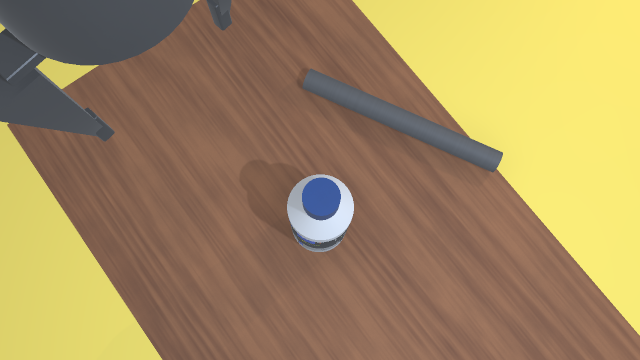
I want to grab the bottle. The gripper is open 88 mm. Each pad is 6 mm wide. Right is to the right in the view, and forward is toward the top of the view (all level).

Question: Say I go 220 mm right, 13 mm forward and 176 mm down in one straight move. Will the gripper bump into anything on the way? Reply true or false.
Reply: false
